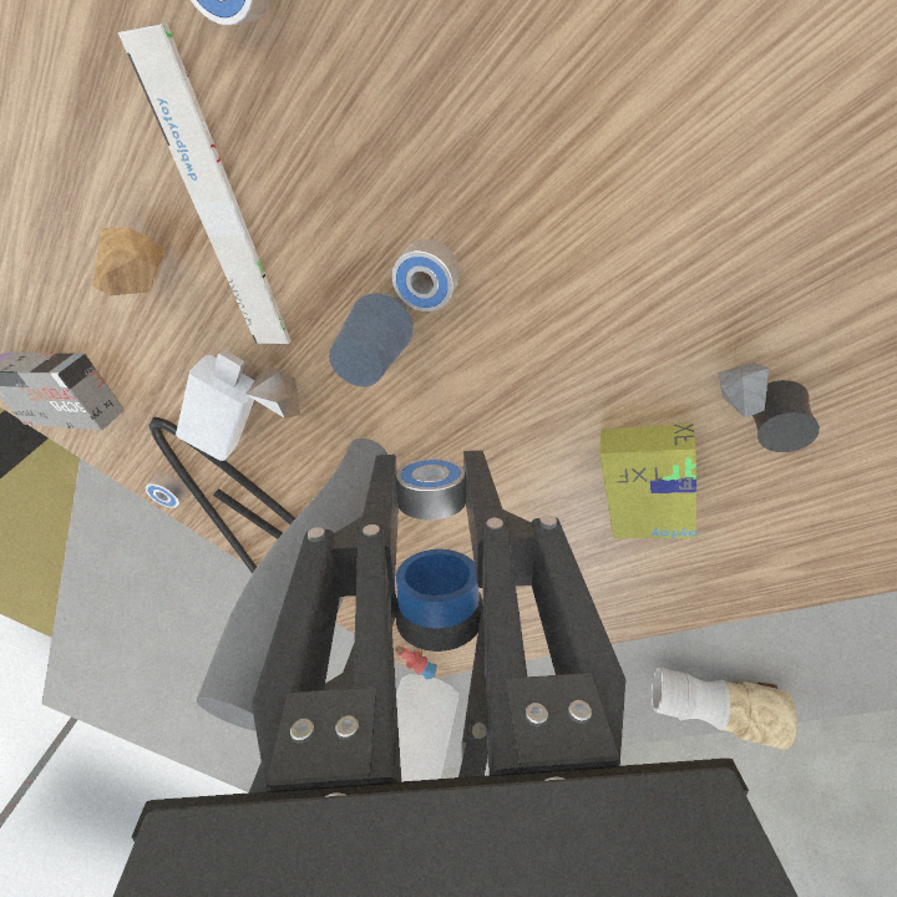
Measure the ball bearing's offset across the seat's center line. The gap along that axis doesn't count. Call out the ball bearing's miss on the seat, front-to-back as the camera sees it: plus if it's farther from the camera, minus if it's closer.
-2.3 mm
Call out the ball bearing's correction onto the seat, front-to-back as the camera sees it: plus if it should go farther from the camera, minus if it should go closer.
+2.3 mm
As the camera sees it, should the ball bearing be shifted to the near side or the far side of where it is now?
the far side
